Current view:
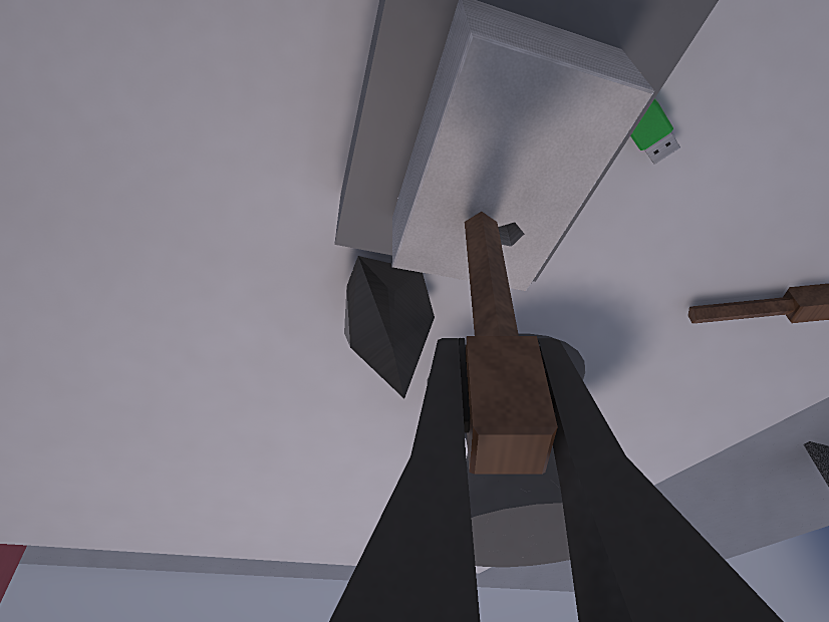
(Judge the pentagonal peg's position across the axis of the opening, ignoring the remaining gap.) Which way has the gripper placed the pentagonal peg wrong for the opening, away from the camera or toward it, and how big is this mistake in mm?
Toward the camera, 8.7 mm.

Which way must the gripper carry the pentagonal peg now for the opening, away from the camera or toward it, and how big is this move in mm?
Away from the camera, 8.7 mm.

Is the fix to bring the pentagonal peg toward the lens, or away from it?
Away from the lens, 8.7 mm.

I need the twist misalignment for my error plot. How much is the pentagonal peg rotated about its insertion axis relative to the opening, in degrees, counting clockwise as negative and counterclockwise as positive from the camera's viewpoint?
17°

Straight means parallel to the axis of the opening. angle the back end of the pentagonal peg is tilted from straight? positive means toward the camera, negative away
+8°

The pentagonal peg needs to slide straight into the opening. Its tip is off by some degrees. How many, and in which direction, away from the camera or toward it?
8 degrees, away from the camera.

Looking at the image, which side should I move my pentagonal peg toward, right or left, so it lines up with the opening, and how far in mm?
Right, 8.2 mm
